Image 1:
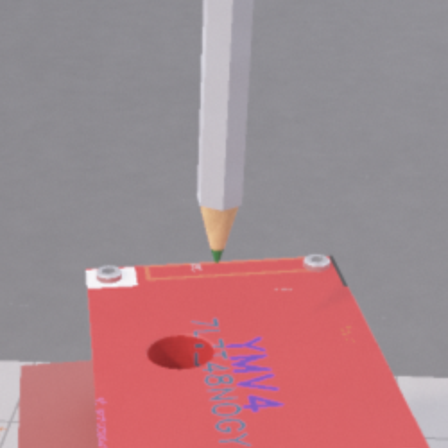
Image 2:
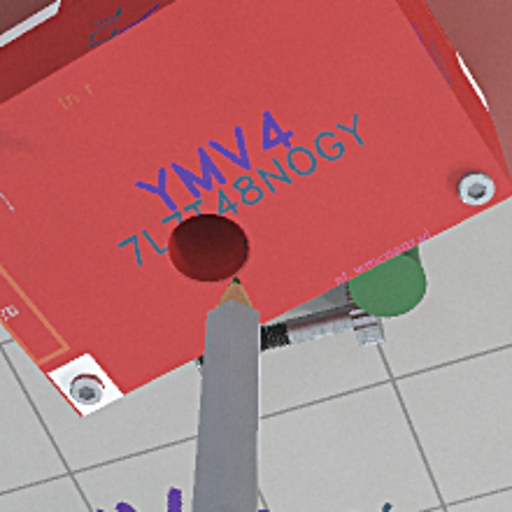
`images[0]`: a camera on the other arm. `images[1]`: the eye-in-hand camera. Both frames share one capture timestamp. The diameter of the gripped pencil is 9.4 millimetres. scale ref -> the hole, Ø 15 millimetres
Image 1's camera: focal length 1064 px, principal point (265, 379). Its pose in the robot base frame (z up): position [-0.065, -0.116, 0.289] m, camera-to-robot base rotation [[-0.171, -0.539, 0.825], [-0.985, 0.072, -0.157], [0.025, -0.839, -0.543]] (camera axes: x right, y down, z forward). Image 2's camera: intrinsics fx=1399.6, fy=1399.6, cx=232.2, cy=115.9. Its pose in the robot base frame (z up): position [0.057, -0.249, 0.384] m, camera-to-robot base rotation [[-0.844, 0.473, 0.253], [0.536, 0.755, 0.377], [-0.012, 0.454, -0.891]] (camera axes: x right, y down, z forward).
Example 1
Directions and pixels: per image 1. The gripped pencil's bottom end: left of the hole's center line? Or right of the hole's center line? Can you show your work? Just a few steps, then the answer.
Leading end at (216, 262), hole at (180, 350)
Gap along the axis ≈ 26.9 mm
Pushed straight in, it lands at (216, 374)
Its miss has a component of 35.7 px right
Scale that way ≈ 4.55 px/mm
Offset = 35.7 / 4.55 = 7.8 mm
Answer: Right
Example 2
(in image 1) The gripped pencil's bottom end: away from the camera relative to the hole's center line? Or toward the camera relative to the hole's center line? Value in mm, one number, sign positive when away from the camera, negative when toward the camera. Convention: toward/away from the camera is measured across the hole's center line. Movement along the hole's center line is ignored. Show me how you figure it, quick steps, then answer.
Image 1: leading end at (216, 262), hole at (180, 350)
Image 2: leading end at (235, 279), hole at (208, 249)
Let g be the gap along the axis, d the offset away from image 1's camera, and s the offset to the right in image 1
s ≈ 7.8 mm
In image 1 it looks 17.8 mm out along the axis: 0.85 g + 0.52 d - 0.01 s = 17.8
In image 2 it looks 4.8 mm across the axis (right is positive): -0.88 d - 0.48 s = 4.8
Solving: g = 27.0 mm, d = -9.7 mm
Answer: -9.7
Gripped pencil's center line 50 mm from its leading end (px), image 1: (228, 8)
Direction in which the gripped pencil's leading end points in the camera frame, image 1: [-0.06, 0.84, 0.54]
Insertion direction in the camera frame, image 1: [-0.02, 0.84, 0.54]
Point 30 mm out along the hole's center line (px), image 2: (203, 346)
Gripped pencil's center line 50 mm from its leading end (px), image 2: (227, 478)
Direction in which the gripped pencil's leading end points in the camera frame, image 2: [0.03, -0.42, 0.91]
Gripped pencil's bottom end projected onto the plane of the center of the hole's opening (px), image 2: (237, 196)
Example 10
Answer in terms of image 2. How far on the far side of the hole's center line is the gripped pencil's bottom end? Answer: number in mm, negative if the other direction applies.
-11.5
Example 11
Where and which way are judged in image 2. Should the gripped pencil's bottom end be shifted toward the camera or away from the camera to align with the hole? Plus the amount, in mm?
Away, 11.5 mm
